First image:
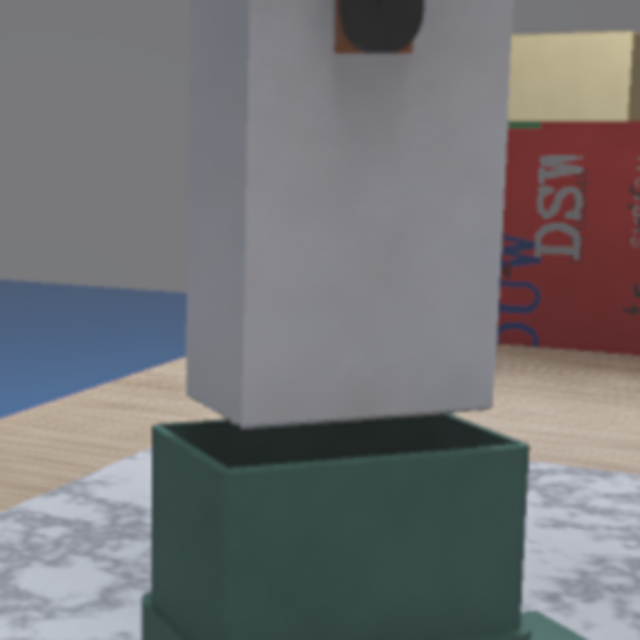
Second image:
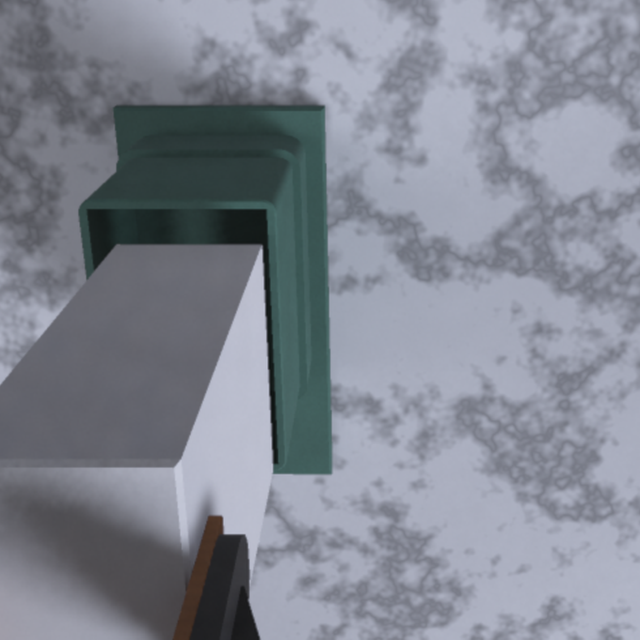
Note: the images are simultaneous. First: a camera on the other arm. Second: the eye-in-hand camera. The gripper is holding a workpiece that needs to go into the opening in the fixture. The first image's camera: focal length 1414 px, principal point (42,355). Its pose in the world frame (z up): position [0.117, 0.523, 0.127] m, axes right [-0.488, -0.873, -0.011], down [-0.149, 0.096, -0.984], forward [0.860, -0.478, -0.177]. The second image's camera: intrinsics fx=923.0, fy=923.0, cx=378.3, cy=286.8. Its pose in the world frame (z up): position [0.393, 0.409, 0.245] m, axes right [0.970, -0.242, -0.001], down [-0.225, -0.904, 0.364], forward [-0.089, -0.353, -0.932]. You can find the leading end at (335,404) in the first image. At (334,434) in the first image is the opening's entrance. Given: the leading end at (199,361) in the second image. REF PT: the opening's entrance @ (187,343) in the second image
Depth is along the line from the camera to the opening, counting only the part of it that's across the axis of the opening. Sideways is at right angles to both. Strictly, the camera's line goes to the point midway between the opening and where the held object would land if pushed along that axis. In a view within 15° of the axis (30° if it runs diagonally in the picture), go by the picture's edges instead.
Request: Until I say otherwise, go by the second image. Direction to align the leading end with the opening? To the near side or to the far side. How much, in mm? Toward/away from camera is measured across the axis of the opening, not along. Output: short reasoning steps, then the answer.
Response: The second image: leading end at (199,361), opening at (187,343)
The first image: leading end at (335,404), opening at (334,434)
Let g be the gap along the axis, d the offset away from the second image's camera, and s the offset to the right in the second image
s ≈ 3.8 mm
In the second image it looks 2.6 mm out along the axis: 0.46 g + 0.89 d - 0.02 s = 2.6
In the first image it looks 6.1 mm out along the axis: 0.97 g + 0.01 d + 0.23 s = 6.1
Solving: g = 5.4 mm, d = 0.2 mm
=> near side, 0.2 mm
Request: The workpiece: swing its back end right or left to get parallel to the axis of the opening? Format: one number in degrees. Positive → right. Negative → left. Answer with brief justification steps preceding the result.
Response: Leading end at (199,361)
50 mm back along its center line: (143,495)
If it were straight, that would be at (144,494)
The difference has a component of 0.5 px left
At about 6.12 px/mm, that's 0.5 / 6.12 = 0.1 mm
Its back end leans asin(0.1 / 50) = 0° that way
=> 0
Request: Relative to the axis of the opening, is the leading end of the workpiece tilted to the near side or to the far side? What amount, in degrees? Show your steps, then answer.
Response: If it were straight, the workpiece would be seen about 28° from end-on
It's seen about 28° from end-on
Its back end leans 28 - 28 = 0°
=> 0 degrees
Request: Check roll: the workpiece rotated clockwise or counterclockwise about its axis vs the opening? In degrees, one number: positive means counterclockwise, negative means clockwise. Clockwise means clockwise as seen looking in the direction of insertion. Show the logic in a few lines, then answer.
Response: Across its leading end, its midline runs from (134,361) to (264,361)
Matched to the opening, that would run from (134,361) to (264,361)
So it's rolled about 0°
=> 0
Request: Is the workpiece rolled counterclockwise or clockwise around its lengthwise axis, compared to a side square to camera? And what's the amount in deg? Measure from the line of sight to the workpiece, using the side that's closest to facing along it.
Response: counterclockwise, 24 degrees
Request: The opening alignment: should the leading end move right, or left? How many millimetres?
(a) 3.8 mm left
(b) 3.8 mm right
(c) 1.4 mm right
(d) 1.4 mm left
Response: a
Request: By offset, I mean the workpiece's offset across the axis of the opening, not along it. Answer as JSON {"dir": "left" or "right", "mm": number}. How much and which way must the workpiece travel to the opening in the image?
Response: {"dir": "left", "mm": 3.8}
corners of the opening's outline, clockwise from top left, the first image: (158,424), (422,405), (522,444), (228,468)
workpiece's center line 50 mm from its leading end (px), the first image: (342,157)
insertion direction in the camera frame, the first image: [0.01, 0.98, 0.18]
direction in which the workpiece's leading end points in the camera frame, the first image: [0.01, 0.98, 0.18]
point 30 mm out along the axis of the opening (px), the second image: (157,410)
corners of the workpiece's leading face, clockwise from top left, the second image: (121,246), (258,247), (269,466), (145,465)
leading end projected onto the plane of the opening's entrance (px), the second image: (203,351)
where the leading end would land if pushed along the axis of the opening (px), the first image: (334,429)
